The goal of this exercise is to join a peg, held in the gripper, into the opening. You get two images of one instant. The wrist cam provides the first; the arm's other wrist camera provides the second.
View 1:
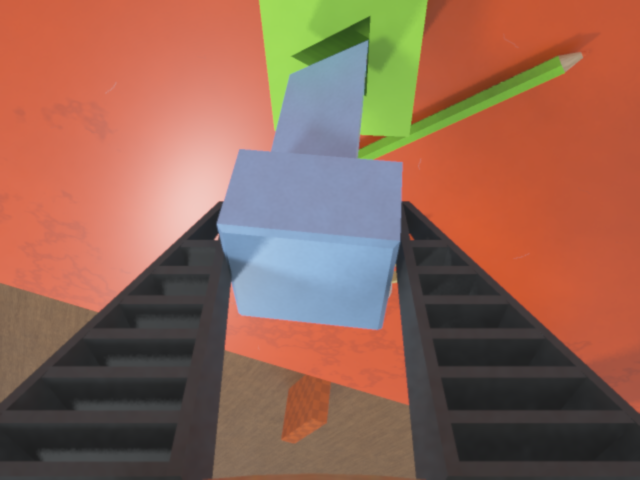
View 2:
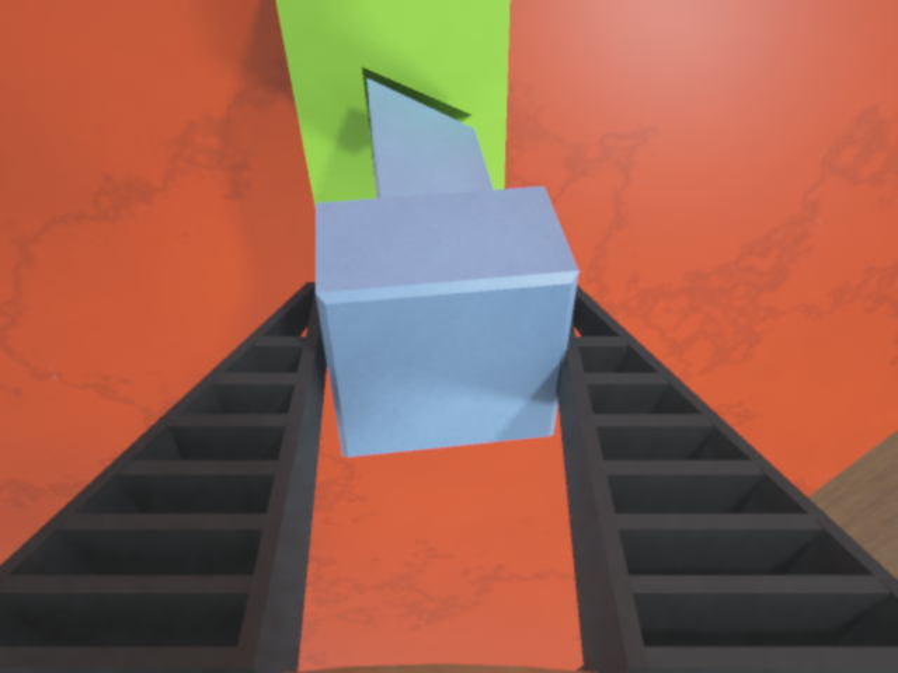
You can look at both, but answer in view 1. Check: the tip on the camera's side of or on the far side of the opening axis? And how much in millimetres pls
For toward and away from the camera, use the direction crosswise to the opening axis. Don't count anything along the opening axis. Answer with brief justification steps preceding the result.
View 1: tip at [340, 75], opening at [342, 57]
View 2: tip at [405, 130], opening at [403, 121]
Let g be the gap along the axis, d the offset away from view 1's camera, and s the offset to the right in view 1
s ≈ 0.1 mm
In view 1 it looks 4.4 mm out along the axis: 0.54 g + 0.84 d = 4.4
In view 2 it looks 1.7 mm out along the axis: 0.5 g - 0.85 d - 0.16 s = 1.7
Solving: g = 5.9 mm, d = 1.4 mm
Final answer: far side, 1.4 mm

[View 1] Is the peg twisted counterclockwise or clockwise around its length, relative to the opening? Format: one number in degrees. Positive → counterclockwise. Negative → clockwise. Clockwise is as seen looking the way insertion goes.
-2

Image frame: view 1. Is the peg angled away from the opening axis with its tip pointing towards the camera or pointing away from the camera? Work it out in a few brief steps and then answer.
Tip at [340, 75]
50 mm back along its center line: [318, 219]
If it were straight, that would be at [320, 215]
The difference has a component of 4.9 px away from the camera
At about 3.11 px/mm, that's 4.9 / 3.11 = 1.6 mm
Its tail end leans asin(1.6 / 50) = 2° that way, so its tip points towards the camera
Final answer: towards
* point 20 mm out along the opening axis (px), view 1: [335, 103]
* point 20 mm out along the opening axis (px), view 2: [411, 176]
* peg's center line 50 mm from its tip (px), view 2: [435, 296]
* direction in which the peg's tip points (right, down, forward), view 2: [-0.12, -0.69, 0.72]
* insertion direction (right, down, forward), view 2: [-0.11, -0.71, 0.70]
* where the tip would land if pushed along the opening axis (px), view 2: [403, 114]
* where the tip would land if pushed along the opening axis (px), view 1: [341, 62]

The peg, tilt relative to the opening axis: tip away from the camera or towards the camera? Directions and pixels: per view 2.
away

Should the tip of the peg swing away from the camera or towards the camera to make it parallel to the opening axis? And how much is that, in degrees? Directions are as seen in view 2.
towards, 2°
